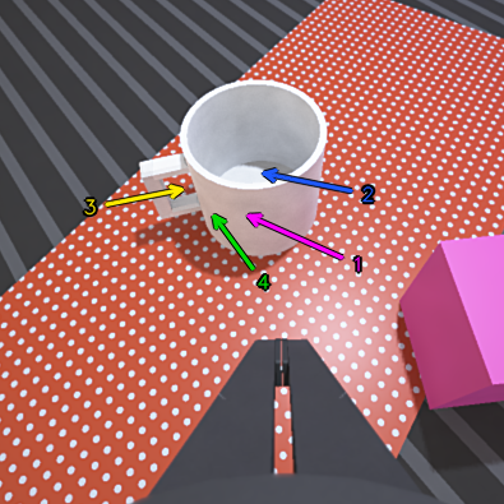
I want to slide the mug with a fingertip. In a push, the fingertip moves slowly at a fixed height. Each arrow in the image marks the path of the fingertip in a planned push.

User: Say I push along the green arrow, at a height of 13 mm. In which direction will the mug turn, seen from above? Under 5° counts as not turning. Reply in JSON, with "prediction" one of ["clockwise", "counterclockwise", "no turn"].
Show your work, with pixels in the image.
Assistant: The push goes from [252, 268] to [214, 216].
In the image, it goes mostly up.
The center of mass is at [249, 179]. Projected to the push's height, it's at [251, 197].
The push's line passes left of the center of mass.
Pushing up, left of the center of mass, turns it clockwise.
Answer: {"prediction": "clockwise"}
